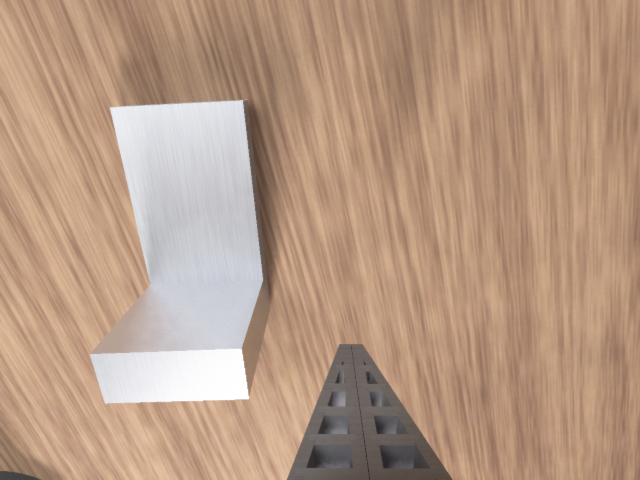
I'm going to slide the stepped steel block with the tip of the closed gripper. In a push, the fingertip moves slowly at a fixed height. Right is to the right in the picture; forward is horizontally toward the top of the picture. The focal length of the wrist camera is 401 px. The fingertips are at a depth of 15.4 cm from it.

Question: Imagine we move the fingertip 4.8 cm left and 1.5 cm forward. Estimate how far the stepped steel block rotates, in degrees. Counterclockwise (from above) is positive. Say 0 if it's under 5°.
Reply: 0

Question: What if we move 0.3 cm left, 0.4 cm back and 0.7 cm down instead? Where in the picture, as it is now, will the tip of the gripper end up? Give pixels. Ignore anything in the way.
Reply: (342, 347)
